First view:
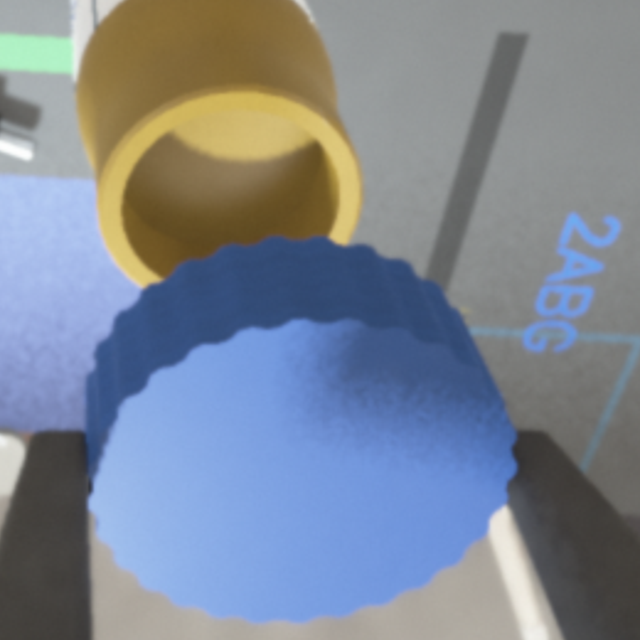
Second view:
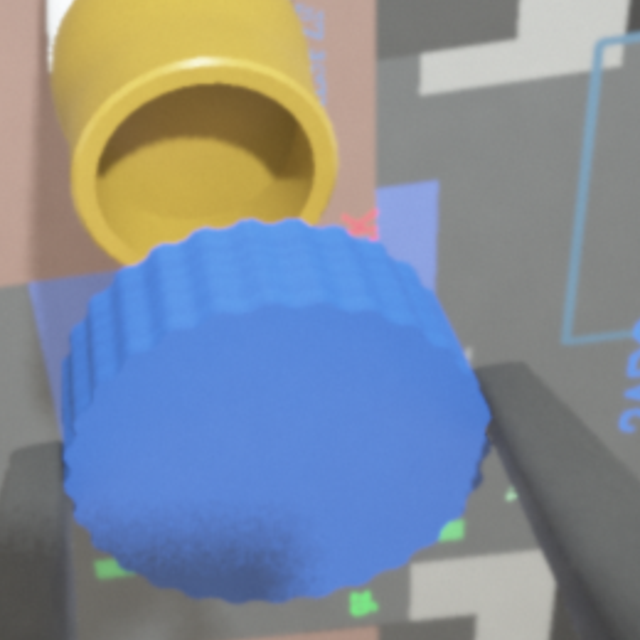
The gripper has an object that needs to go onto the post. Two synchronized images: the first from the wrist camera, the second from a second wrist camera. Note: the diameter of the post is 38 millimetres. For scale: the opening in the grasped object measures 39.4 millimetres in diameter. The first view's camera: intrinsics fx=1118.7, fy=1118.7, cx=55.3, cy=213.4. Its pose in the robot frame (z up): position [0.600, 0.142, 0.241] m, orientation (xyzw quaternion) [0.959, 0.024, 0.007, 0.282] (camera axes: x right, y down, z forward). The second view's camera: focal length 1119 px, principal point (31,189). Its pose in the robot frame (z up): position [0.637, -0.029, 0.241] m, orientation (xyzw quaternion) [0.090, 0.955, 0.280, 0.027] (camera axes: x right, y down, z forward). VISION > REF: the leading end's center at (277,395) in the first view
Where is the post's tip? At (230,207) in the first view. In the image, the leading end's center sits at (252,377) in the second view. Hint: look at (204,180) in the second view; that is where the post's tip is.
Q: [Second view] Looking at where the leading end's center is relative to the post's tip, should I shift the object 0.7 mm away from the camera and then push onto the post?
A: No. That move goes the wrong way. Move the object 0.7 mm toward the camera. Then guide it straight on.

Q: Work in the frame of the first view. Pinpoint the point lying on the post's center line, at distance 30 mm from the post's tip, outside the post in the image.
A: (263,341)

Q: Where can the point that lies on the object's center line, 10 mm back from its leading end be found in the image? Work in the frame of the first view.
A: (293,460)

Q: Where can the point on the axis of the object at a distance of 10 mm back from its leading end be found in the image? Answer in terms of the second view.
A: (268,442)

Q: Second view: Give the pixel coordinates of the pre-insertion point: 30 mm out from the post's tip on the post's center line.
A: (237,314)

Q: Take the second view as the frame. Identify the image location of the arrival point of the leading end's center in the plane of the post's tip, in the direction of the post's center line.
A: (205,184)

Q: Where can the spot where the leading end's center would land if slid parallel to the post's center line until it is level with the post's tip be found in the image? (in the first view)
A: (230,203)
